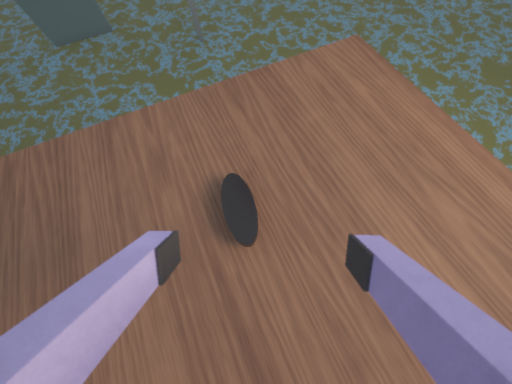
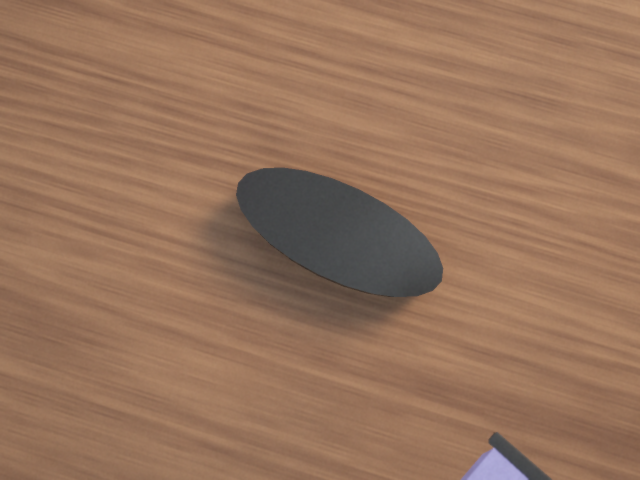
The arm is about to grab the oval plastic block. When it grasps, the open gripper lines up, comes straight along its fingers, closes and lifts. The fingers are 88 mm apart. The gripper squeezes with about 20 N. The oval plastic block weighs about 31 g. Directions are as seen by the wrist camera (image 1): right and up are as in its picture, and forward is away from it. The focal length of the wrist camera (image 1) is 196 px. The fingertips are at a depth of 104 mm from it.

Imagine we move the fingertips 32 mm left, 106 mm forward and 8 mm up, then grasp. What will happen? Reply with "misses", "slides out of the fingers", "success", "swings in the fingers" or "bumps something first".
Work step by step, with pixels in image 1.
Open fingertips: (188, 211) and (269, 212)
Their height above the table: 13 mm
Way in: clear.
The fingers overlap it by 9 mm from their tips.
Width at the pads: 34 mm
Once gripped, the pads press on it about 5° from head-on.
Weight: about 31 g
Center of mass: (239, 208)
The pads can hold that.
Answer: success

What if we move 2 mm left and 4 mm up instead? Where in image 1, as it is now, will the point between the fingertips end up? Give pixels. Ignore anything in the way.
(258, 240)

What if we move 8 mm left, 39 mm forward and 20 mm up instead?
(248, 204)

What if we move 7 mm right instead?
(275, 247)

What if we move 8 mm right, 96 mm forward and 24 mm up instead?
(267, 197)
